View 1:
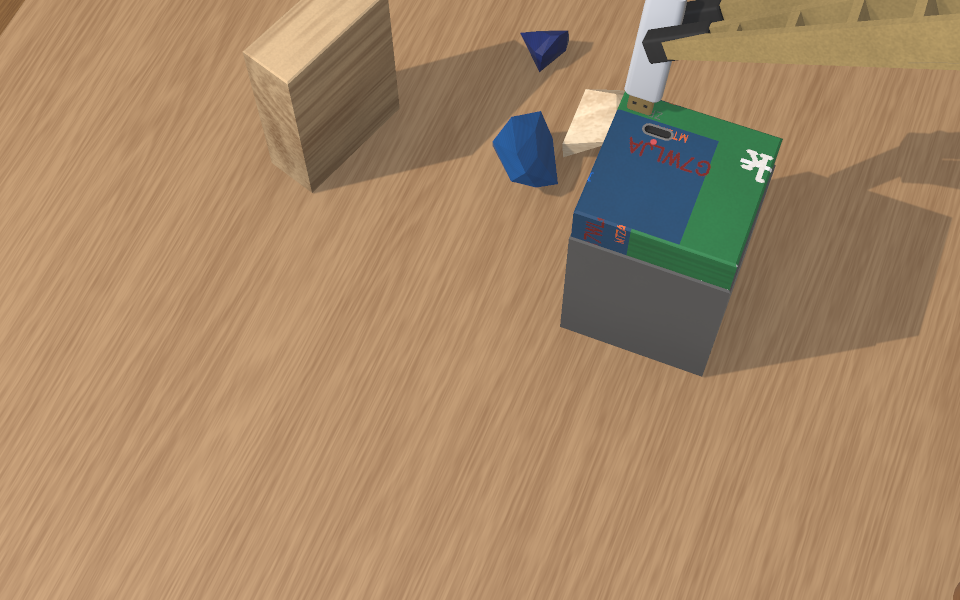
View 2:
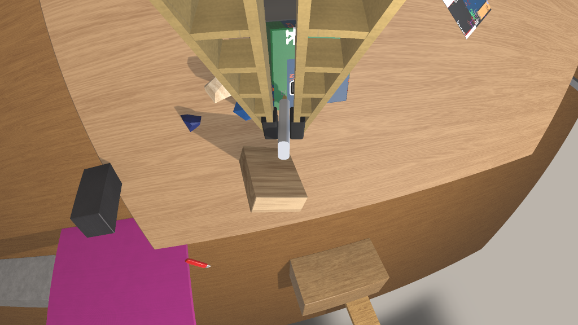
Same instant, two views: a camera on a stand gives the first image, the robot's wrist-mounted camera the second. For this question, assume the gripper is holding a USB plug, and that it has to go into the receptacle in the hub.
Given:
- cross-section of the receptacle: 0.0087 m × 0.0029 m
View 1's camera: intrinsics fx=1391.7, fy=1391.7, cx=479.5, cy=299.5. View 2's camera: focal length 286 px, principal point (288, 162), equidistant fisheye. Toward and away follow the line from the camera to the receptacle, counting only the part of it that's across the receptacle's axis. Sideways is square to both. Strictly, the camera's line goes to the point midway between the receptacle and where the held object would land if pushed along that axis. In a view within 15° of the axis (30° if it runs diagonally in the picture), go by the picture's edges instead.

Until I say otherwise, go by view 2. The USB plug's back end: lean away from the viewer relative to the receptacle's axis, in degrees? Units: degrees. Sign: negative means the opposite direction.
-7
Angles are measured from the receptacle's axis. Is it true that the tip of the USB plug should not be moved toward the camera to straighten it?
No
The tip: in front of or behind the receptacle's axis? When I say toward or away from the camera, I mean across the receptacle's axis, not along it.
behind
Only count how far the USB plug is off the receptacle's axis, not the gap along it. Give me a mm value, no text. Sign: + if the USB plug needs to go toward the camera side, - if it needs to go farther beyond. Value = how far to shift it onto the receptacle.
5
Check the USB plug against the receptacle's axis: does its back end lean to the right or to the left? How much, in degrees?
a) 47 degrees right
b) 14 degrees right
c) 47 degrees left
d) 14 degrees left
d
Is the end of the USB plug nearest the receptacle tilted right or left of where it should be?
right
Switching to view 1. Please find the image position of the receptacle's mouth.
(657, 131)
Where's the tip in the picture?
(639, 110)
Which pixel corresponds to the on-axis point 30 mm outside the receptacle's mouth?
(668, 75)
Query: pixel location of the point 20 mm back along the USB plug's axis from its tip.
(651, 61)
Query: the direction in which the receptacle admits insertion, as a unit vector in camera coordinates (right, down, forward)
[0.01, 0.45, 0.89]
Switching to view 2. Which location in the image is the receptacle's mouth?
(293, 87)
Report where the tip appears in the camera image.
(284, 101)
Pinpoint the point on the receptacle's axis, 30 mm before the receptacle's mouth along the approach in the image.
(309, 115)
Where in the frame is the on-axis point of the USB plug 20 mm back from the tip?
(284, 119)
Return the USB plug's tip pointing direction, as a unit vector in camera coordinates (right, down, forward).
[0.00, -0.68, 0.73]
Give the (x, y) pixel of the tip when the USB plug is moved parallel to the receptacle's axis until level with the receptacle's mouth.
(284, 100)
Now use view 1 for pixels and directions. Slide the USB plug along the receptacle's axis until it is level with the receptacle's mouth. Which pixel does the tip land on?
(638, 111)
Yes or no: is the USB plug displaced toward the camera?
No
